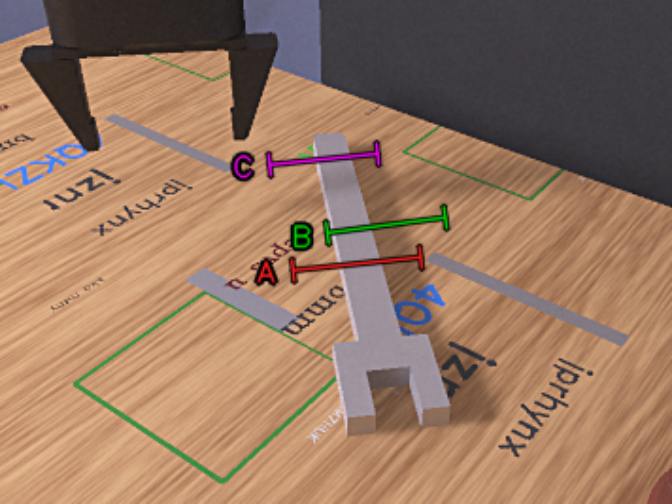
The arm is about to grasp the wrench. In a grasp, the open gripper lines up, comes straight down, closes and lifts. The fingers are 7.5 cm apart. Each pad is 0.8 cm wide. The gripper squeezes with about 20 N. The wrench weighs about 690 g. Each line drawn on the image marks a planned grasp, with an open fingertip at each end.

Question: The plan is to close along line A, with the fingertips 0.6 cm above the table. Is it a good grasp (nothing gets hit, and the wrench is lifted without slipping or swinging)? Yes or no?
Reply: Yes
